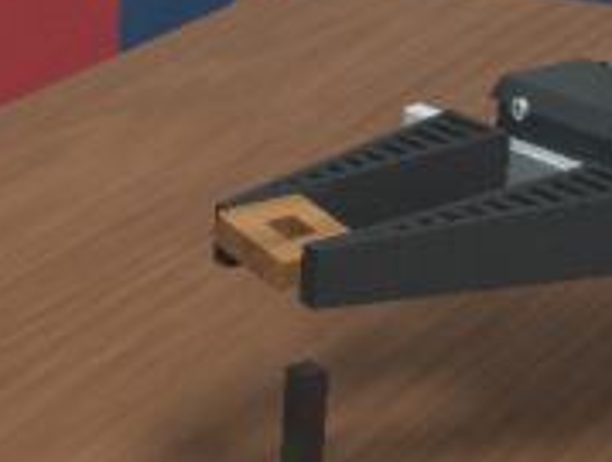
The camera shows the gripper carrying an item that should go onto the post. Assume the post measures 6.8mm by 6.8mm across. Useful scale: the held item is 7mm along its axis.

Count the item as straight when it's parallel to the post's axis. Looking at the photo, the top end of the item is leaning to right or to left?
right
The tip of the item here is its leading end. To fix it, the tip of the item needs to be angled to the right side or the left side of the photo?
It needs to be angled to the right side.
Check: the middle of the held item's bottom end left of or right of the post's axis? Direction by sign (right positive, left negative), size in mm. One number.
-6
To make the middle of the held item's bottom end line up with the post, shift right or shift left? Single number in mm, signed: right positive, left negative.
6
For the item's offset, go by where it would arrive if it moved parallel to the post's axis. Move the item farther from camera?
No
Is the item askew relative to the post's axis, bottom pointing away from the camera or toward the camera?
Away
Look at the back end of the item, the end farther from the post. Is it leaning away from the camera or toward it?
Toward it
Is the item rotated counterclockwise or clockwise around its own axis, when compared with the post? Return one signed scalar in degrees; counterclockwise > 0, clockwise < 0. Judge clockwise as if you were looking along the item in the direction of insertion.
1
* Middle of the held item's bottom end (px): (284, 255)
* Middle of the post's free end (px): (307, 368)
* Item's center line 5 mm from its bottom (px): (288, 236)
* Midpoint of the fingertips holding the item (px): (264, 256)
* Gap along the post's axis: 24 mm
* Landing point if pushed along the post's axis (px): (279, 354)
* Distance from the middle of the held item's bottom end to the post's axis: 10 mm
